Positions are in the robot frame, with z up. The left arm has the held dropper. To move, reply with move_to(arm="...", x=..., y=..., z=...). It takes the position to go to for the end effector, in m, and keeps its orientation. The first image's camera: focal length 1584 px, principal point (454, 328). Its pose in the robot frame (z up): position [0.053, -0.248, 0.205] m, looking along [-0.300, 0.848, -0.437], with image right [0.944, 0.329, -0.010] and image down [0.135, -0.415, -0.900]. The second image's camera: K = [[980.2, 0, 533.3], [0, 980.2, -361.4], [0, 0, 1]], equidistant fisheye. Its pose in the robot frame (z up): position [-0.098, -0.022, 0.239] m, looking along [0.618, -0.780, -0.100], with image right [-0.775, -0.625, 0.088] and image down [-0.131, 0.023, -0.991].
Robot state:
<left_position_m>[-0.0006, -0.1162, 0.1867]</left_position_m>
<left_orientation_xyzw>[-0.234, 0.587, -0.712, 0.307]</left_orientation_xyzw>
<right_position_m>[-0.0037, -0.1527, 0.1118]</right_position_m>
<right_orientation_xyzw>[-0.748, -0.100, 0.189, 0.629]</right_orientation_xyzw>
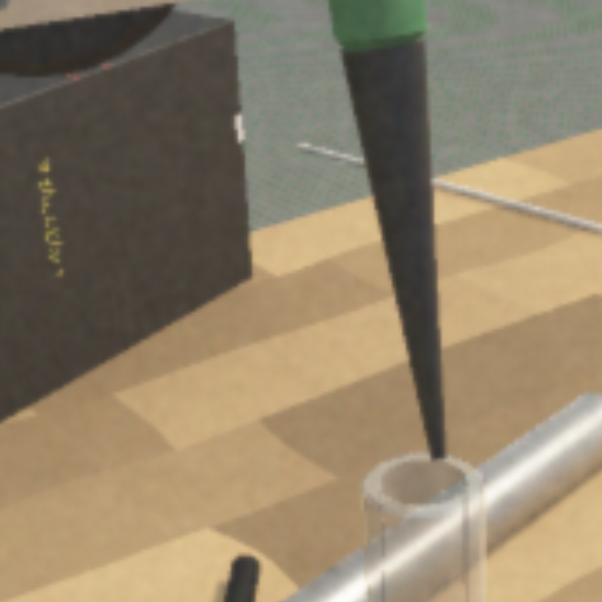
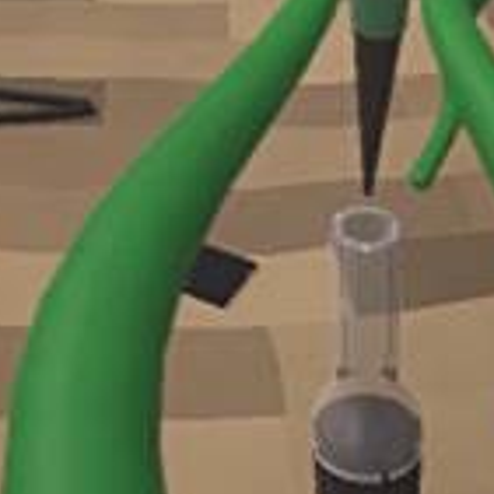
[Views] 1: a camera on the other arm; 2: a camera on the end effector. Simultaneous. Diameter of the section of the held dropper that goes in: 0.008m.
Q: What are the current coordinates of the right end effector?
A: [-0.0037, -0.1527, 0.1118]
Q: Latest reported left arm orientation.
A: [-0.234, 0.587, -0.712, 0.307]
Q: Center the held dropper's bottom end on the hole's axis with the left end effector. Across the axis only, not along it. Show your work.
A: Now at [-0.0006, -0.1162, 0.1867]
Move by [-0.0027, 0.0026, 0.0000]
x: -0.0006 - 0.0027 = -0.0033
y: -0.1162 + 0.0026 = -0.1136
z: 0.1867 + 0.0000 = 0.1867
Answer: move_to(arm="left", x=-0.0033, y=-0.1136, z=0.1867)
